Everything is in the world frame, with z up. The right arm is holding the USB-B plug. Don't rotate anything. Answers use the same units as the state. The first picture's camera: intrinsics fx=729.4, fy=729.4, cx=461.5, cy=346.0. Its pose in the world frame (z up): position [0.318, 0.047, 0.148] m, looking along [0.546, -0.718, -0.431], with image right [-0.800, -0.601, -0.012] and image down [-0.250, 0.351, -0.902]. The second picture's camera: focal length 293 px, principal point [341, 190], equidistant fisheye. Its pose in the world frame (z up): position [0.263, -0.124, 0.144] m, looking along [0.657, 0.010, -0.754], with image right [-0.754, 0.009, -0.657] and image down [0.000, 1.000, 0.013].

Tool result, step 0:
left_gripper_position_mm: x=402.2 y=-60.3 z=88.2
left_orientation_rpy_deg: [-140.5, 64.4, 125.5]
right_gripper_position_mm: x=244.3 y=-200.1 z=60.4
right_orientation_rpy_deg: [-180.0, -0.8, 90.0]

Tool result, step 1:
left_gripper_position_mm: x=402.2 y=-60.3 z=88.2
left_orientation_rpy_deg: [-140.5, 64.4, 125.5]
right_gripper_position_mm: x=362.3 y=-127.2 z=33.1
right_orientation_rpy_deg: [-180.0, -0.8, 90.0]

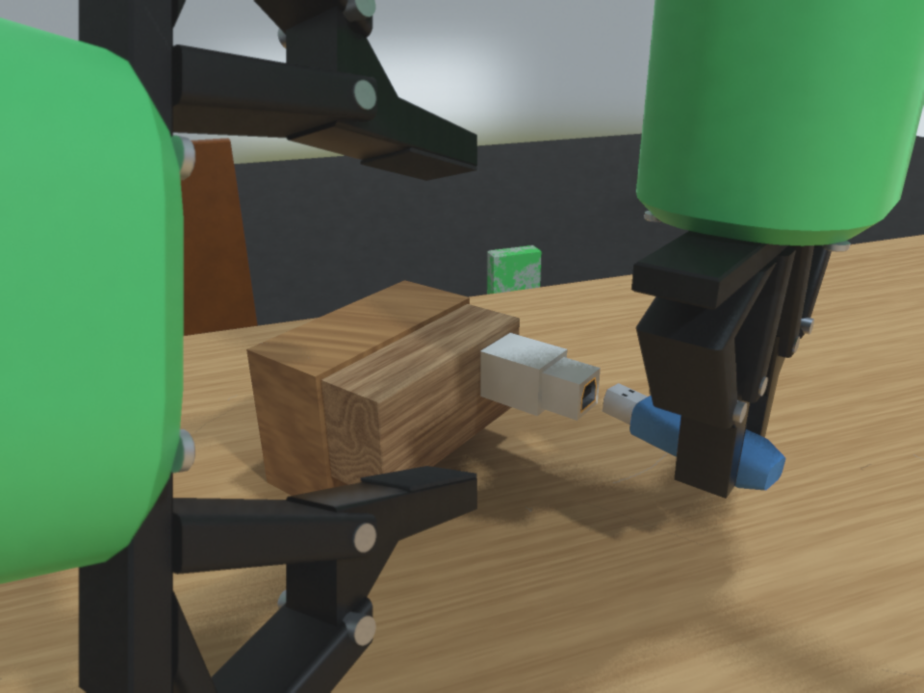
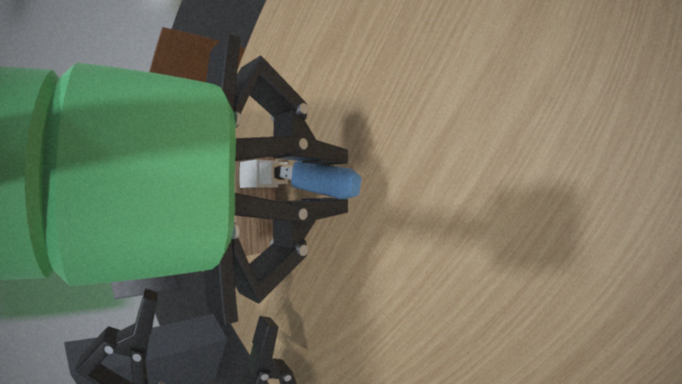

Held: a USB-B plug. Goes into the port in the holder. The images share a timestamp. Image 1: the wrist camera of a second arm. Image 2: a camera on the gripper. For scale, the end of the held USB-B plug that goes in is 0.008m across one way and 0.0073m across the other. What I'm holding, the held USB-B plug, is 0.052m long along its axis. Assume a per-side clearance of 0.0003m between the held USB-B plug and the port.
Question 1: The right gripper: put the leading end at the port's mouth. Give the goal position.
x=369.6 y=-127.0 z=31.6
